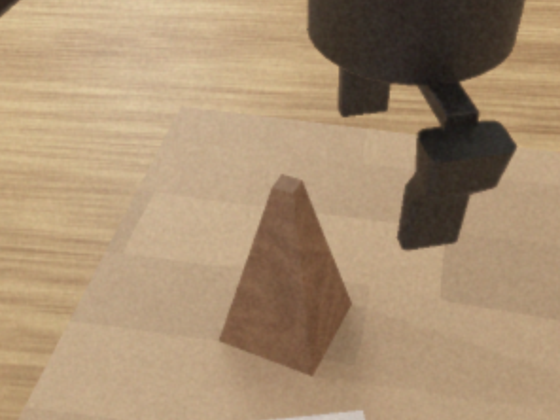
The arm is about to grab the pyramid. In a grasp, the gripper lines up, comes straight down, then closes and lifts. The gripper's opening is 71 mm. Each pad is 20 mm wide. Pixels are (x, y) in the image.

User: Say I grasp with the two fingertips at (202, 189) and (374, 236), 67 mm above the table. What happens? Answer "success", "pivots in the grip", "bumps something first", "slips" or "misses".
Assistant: success
